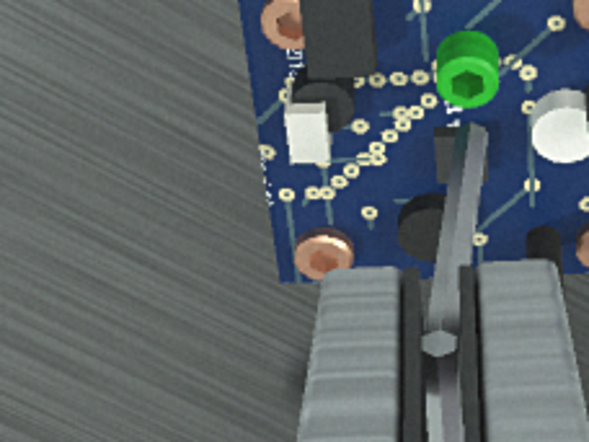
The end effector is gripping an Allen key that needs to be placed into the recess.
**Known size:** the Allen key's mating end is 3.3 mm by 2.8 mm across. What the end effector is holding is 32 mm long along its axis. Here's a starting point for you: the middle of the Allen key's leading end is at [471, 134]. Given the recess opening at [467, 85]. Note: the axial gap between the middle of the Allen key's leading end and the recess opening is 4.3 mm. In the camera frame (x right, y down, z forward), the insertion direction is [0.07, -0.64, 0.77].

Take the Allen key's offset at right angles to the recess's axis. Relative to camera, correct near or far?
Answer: Near

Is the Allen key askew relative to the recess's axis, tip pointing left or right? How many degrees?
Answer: 5 degrees right

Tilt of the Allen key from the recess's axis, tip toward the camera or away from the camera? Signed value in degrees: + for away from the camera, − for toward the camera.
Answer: -1

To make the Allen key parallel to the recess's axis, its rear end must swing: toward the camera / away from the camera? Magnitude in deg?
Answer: 1 degree toward

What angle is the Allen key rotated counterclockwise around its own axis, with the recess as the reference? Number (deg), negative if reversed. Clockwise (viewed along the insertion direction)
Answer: 0
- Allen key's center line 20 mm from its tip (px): [451, 274]
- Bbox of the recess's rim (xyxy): [451, 70, 484, 99]
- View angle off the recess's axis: 36 degrees
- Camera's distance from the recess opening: 17.9 cm
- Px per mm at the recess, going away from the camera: 8.4
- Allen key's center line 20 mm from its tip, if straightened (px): [473, 272]
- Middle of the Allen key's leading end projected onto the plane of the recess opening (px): [471, 107]
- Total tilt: 5 degrees
